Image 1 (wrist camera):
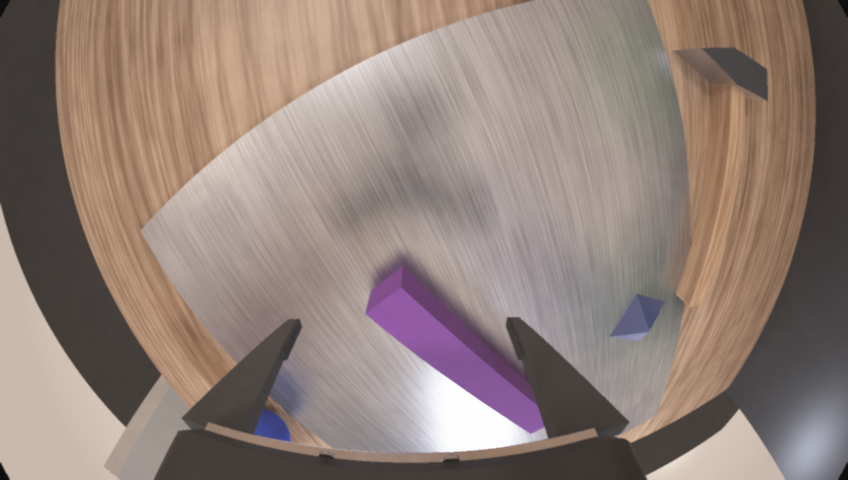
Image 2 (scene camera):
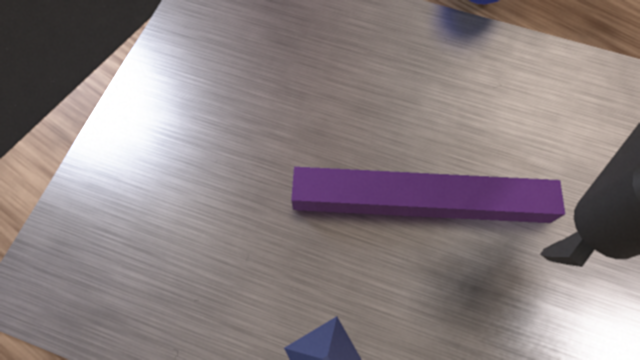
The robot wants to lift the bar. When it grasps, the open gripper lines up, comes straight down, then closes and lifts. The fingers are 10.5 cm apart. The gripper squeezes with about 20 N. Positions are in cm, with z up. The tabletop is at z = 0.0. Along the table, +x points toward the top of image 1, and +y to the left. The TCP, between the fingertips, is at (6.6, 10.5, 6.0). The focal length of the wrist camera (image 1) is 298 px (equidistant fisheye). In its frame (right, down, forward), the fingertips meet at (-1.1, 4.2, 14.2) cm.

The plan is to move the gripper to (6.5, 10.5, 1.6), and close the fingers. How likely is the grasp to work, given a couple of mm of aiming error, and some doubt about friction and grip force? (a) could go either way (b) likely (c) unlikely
c

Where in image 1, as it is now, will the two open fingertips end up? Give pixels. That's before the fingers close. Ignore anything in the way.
(323, 279) and (488, 277)

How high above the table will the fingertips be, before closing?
1.6 cm
